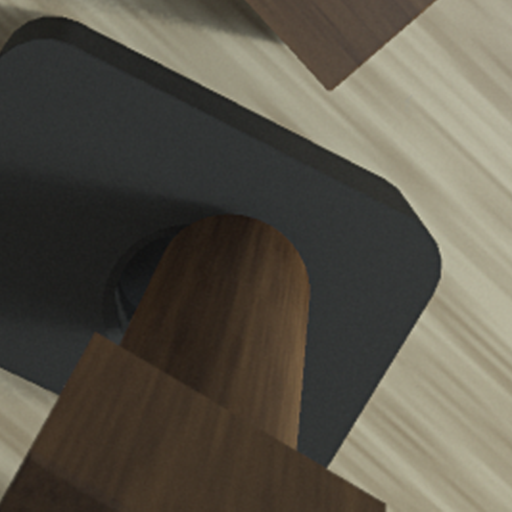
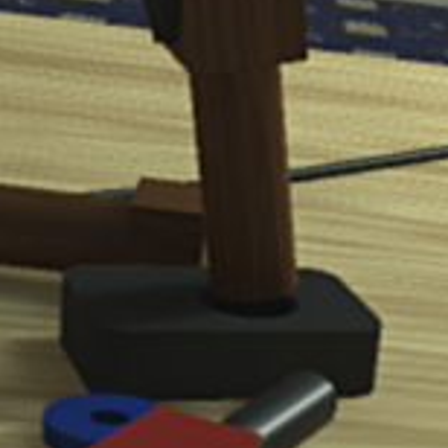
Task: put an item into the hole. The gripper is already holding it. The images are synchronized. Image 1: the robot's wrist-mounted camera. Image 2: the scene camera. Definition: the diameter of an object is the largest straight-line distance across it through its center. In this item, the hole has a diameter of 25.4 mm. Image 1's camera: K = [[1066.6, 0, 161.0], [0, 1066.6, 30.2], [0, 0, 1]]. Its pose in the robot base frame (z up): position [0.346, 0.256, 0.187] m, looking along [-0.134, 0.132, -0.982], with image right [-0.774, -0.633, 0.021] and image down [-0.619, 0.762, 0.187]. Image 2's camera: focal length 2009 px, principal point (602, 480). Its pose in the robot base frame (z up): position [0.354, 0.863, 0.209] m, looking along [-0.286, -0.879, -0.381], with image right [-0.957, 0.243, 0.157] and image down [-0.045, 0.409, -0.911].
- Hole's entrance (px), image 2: (247, 300)
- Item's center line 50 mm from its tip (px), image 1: (188, 445)
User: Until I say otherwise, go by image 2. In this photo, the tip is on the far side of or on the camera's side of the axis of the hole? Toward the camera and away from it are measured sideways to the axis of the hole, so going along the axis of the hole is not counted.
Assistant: Far side
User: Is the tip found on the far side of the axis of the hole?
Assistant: Yes
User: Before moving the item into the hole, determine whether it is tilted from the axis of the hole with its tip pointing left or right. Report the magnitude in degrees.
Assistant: Right, 10°
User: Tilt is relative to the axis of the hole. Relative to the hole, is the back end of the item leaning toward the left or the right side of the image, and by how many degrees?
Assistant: Toward the left side, 10 degrees
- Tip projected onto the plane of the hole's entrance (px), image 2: (253, 292)
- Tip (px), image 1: (232, 288)
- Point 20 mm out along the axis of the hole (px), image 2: (253, 233)
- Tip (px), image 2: (254, 283)
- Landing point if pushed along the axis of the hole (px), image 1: (231, 281)
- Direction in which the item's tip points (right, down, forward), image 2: [0.00, 0.87, 0.50]
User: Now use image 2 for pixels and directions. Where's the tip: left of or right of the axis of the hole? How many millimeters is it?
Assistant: Right, 1.4 mm
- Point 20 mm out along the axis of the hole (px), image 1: (196, 367)
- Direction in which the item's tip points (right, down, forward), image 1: [0.17, -0.14, 0.98]
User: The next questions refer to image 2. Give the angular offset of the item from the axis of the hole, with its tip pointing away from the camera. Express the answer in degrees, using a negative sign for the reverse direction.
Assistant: 6
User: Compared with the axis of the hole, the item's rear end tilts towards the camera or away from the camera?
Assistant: Towards
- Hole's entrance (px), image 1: (190, 307)
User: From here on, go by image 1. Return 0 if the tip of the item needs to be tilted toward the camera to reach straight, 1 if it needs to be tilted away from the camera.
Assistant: 0
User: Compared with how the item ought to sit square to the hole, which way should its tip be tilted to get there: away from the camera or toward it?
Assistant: Toward it
